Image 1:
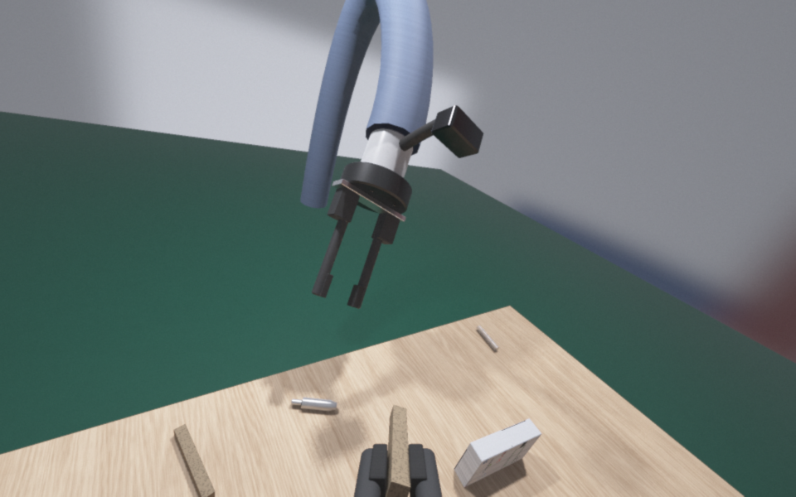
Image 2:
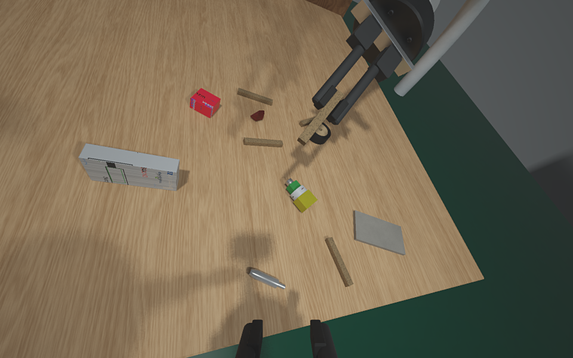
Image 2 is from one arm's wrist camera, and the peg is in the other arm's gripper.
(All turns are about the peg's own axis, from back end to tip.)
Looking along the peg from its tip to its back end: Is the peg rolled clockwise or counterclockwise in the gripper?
Counterclockwise

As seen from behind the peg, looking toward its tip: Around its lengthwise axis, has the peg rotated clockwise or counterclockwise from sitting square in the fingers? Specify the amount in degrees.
18 degrees clockwise

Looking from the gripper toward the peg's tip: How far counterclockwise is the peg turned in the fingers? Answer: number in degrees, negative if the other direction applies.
-18
